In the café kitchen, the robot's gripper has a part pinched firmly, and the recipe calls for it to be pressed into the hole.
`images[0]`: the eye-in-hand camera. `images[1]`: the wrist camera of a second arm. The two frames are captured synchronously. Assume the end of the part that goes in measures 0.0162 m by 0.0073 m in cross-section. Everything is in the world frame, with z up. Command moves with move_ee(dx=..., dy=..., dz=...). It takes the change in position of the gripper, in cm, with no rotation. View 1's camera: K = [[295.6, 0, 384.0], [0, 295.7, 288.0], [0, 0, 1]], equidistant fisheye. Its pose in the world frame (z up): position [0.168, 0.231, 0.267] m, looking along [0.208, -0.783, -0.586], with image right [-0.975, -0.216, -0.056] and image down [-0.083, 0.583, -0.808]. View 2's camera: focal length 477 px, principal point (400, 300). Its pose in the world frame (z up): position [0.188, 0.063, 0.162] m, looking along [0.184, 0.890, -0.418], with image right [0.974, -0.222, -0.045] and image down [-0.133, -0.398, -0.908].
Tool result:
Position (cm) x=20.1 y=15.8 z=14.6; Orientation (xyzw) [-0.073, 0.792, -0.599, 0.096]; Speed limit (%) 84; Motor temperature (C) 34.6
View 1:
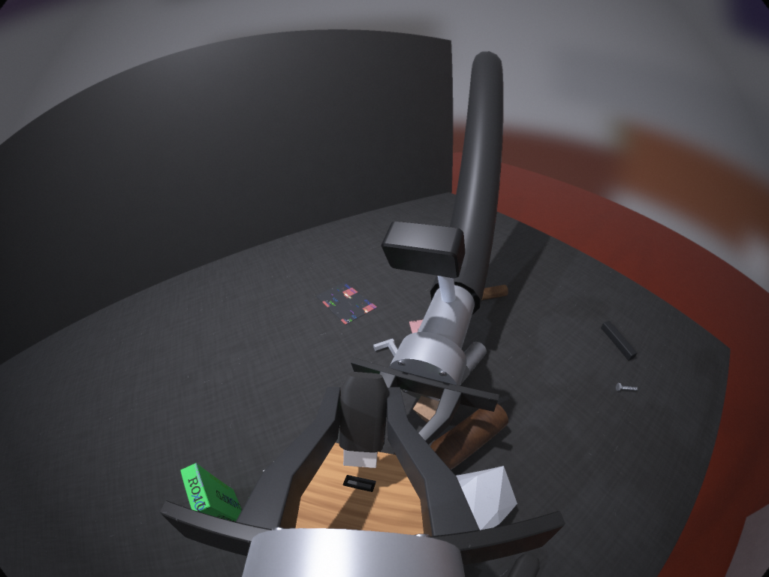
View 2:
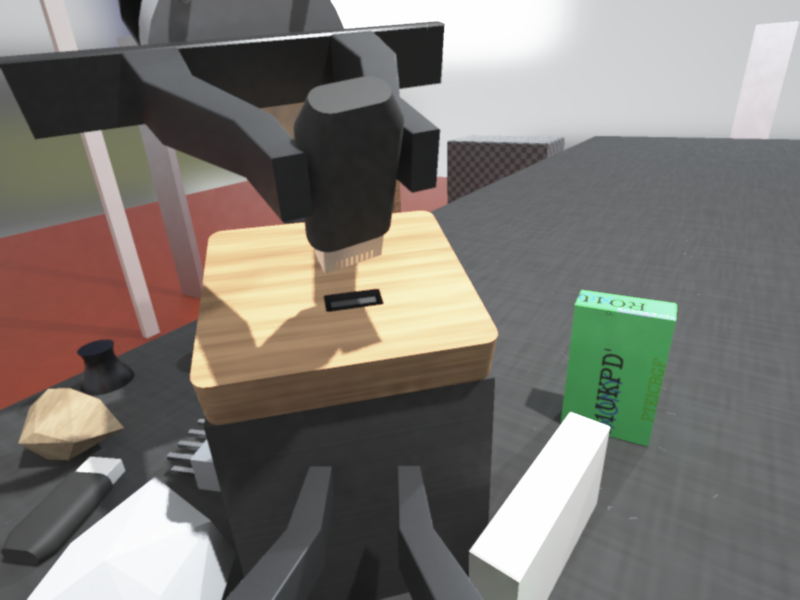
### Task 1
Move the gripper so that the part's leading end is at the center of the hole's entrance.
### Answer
move_ee(dx=0.1, dy=0.7, dz=-1.6)
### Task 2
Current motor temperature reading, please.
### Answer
34.6 C
